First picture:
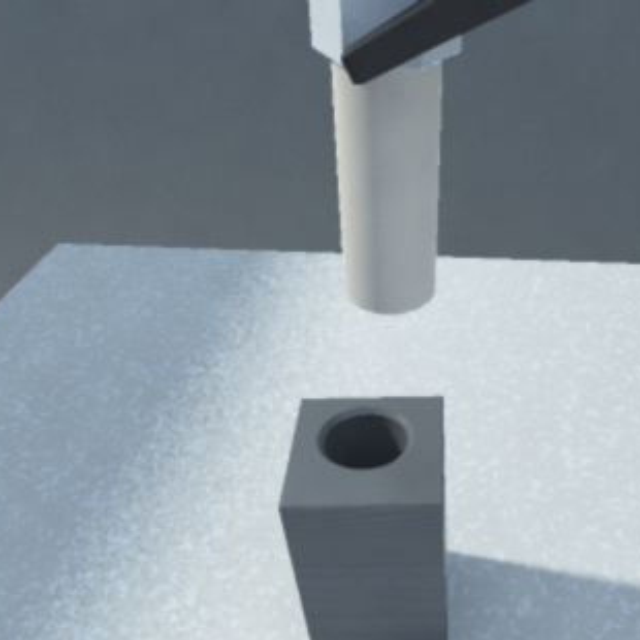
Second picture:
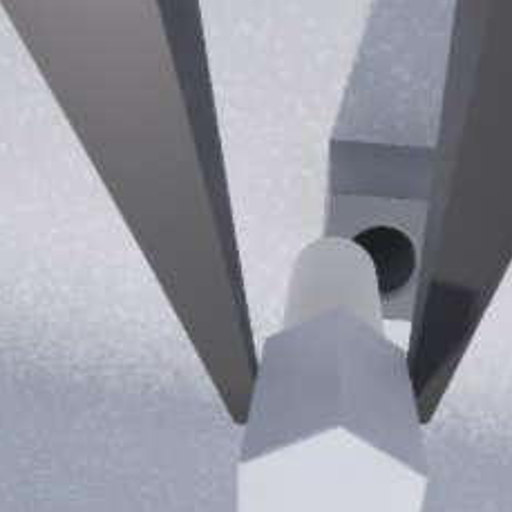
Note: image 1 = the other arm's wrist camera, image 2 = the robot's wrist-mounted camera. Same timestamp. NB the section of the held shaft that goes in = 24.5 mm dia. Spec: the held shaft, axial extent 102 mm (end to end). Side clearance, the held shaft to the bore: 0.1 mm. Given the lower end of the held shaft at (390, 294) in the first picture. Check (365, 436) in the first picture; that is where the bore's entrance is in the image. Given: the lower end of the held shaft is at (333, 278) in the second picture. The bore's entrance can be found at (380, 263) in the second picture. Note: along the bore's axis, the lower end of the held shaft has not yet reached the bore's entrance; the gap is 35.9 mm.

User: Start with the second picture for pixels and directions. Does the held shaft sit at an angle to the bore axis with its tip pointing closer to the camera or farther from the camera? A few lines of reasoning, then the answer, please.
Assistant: If it were straight, the held shaft would be seen about 23° from end-on
It's seen about 20° from end-on
Its back end leans 23 - 20 = 3° closer to the camera, so its tip points farther from the camera
=> farther

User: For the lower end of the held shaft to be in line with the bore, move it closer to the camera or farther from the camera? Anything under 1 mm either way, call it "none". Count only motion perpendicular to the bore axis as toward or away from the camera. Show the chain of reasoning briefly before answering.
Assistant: The second picture: tip at (333, 278), bore at (380, 263)
The first picture: tip at (390, 294), bore at (365, 436)
Let g be the gap along the axis, d the offset away from the second picture's camera, and s the offset to the right in the second picture
s ≈ -15.1 mm
In the second picture it looks 1.4 mm out along the axis: 0.38 g + 0.92 d + 0.08 s = 1.4
In the first picture it looks 37.6 mm out along the axis: 0.76 g - 0.04 d - 0.64 s = 37.6
Solving: g = 36.1 mm, d = -12.1 mm
=> farther

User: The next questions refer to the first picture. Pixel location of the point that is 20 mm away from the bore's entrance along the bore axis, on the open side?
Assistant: (358, 380)

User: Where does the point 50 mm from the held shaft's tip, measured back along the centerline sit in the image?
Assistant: (387, 96)

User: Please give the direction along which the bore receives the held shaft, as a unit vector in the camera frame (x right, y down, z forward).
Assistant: [0.04, 0.72, 0.70]

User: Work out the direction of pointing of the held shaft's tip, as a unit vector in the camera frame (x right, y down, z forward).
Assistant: [-0.01, 0.73, 0.68]

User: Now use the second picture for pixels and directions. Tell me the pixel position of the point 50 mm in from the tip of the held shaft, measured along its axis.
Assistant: (332, 357)

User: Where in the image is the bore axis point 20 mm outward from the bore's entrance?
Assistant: (384, 287)

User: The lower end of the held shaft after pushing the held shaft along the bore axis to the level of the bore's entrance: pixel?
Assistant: (332, 234)

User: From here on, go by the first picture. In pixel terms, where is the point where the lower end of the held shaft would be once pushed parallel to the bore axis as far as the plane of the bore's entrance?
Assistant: (398, 399)
